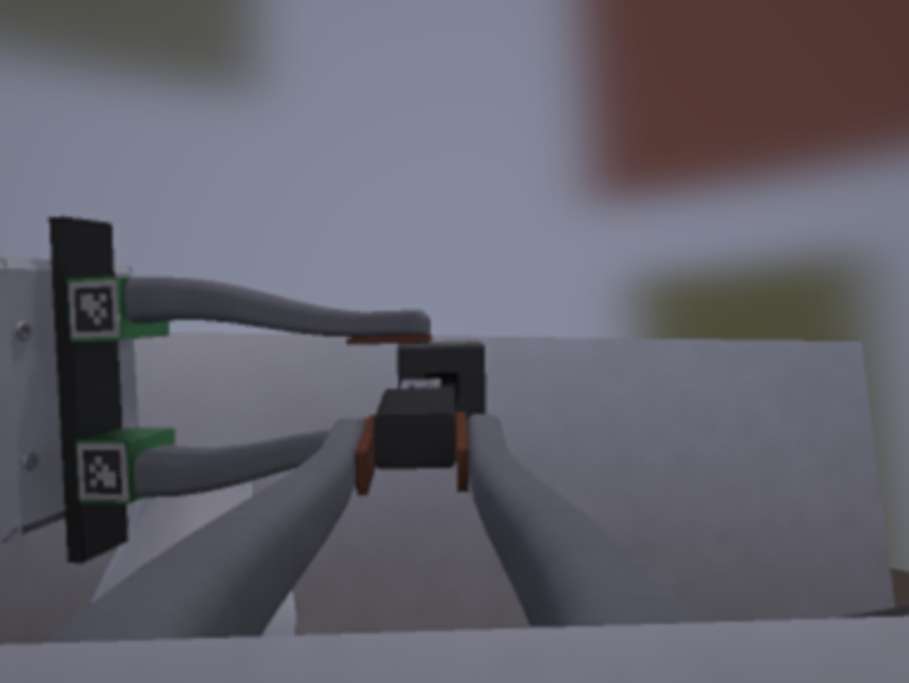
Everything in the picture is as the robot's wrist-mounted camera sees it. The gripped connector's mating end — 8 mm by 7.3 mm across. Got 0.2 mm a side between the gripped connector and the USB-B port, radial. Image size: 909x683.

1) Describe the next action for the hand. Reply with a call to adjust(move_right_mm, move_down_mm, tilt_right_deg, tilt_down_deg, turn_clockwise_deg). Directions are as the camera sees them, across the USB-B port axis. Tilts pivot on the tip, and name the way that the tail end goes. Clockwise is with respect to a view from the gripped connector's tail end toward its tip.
adjust(4.7, -0.2, 2, -7, 0)
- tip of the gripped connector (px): [421, 396]
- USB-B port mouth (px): [442, 389]
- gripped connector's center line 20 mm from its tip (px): [417, 422]
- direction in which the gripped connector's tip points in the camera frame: [-0.02, -0.14, 0.99]

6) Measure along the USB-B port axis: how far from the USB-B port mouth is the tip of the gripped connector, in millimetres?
Unclear when looking along the axis: about 0 to 18 mm. A look from the side would help.
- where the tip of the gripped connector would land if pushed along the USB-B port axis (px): [421, 389]
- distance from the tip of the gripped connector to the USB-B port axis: 4.7 mm
